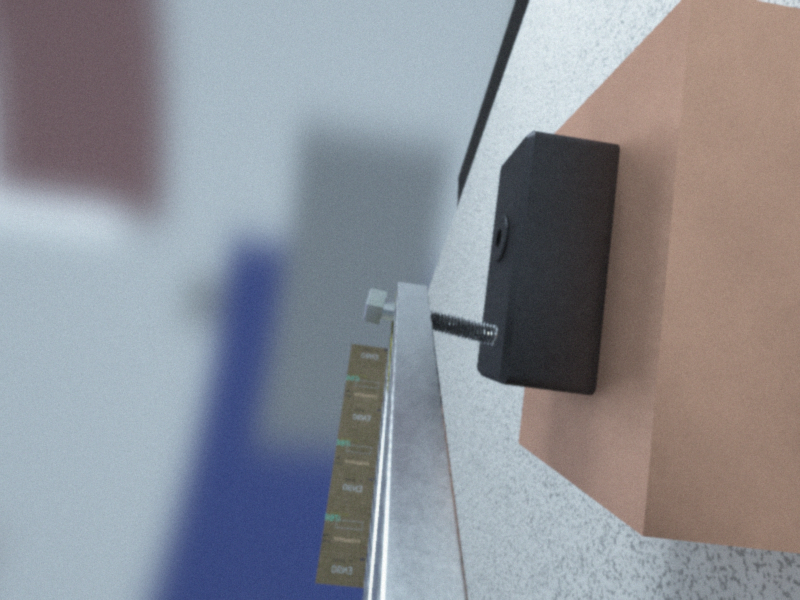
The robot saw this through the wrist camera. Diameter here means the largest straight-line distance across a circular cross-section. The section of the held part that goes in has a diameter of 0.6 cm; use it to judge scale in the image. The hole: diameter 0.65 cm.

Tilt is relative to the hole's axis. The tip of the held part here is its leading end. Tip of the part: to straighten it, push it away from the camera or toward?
Away

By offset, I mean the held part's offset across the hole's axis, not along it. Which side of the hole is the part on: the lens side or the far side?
the lens side

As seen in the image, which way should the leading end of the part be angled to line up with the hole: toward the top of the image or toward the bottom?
top

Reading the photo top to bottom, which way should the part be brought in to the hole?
Toward the top

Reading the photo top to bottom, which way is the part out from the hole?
Toward the bottom
